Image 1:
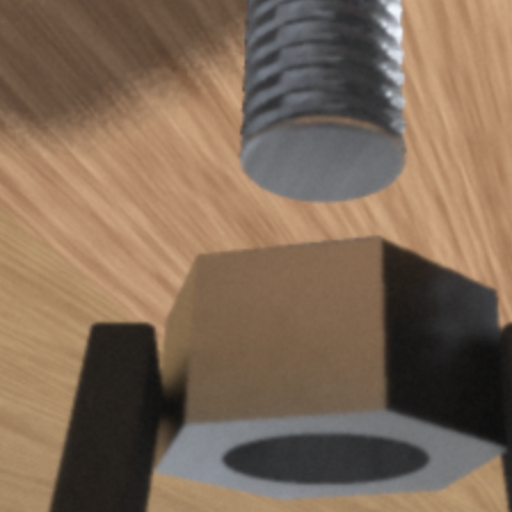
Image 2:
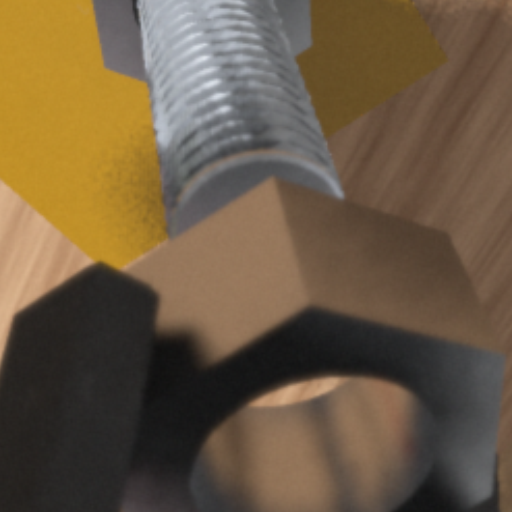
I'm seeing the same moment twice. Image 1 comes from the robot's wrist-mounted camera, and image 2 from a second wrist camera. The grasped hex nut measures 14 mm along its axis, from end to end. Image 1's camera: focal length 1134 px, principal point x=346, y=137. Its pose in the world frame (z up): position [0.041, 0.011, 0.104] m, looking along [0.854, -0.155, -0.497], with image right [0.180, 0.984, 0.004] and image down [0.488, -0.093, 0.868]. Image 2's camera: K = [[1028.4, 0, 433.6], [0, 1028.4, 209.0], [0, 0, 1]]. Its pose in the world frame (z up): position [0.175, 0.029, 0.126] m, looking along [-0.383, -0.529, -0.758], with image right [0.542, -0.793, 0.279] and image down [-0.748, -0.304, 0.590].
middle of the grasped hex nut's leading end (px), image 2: x=284, y=329
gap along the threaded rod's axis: 13 mm
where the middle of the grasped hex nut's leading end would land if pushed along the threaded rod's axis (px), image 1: x=327, y=167
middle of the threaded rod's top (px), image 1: x=323, y=167
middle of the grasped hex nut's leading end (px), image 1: x=326, y=303
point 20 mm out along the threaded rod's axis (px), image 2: x=303, y=395
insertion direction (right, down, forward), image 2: [-0.28, -0.59, 0.76]
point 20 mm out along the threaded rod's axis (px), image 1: x=321, y=377

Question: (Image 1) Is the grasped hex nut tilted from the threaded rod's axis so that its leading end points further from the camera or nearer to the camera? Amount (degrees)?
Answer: 0°
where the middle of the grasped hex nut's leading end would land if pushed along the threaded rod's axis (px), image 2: x=258, y=226
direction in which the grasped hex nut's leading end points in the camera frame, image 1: [-0.01, -0.87, 0.50]
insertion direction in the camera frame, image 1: [0.00, -0.87, 0.50]

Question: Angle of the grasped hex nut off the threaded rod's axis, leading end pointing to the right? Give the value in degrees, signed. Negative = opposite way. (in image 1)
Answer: 0
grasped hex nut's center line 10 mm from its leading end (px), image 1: x=326, y=417
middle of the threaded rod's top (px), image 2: x=261, y=229
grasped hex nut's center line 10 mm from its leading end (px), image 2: x=308, y=426

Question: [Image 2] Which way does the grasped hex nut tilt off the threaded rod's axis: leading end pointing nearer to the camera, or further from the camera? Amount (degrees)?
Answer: 0°
